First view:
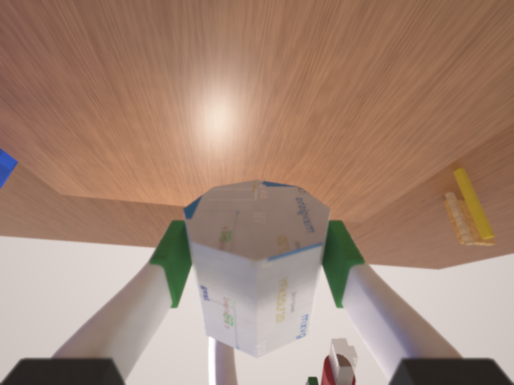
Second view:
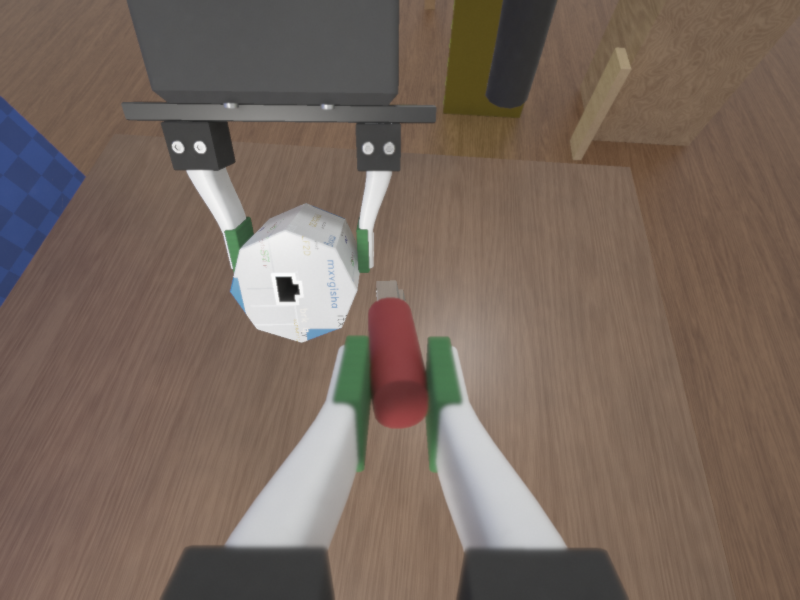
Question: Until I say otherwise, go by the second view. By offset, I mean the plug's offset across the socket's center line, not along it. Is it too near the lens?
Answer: Yes
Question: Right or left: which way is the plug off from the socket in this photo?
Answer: It's off to the right.
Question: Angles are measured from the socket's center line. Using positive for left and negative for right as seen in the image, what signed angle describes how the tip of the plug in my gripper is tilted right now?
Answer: 3°
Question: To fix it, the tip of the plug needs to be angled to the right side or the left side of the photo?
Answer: It needs to be angled to the right side.
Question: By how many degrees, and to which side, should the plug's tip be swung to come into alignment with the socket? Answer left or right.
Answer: 3 degrees, right
